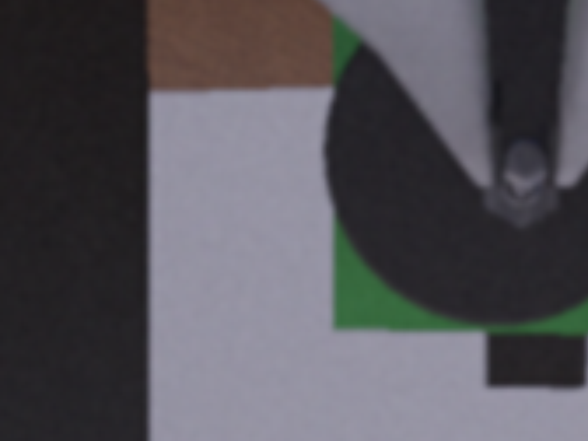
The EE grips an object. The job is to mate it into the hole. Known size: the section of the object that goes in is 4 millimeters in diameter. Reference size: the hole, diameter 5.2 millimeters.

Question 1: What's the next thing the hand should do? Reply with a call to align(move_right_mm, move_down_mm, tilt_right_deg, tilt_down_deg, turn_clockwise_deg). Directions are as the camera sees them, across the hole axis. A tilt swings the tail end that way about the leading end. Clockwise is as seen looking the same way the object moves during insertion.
align(0.0, 0.0, 0, 0, 0)
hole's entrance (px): (521, 185)
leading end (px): (521, 182)
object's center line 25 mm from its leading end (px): (525, 161)
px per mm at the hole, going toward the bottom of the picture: 6.3
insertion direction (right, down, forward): [-0.02, -0.04, 1.00]
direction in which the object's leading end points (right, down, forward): [-0.02, -0.04, 1.00]
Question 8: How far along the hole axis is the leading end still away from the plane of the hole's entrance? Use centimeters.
Can't tell exactly from nearly end-on: roughly 0 to 0.8 cm. A look from the side would help.
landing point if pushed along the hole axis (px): (521, 185)
